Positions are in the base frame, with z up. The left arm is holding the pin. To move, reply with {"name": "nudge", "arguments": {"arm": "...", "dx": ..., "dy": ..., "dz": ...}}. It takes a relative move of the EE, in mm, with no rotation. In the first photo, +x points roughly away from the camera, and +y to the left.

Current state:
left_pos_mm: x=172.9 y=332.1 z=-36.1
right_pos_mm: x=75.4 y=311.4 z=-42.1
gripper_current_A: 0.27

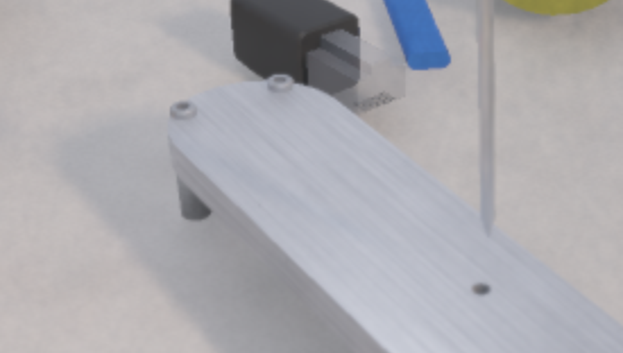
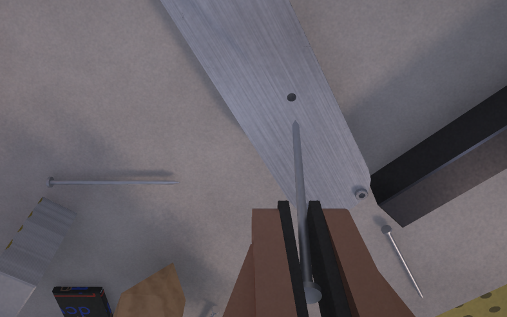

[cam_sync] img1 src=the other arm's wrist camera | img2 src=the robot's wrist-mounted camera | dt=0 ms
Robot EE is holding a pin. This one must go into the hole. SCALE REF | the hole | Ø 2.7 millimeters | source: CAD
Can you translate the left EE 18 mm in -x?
{"name": "nudge", "arguments": {"arm": "left", "dx": -18.0, "dy": 0.0, "dz": 0.0}}

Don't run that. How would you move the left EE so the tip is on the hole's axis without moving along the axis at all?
{"name": "nudge", "arguments": {"arm": "left", "dx": 2.1, "dy": 0.8, "dz": 0.0}}

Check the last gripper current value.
0.27 A
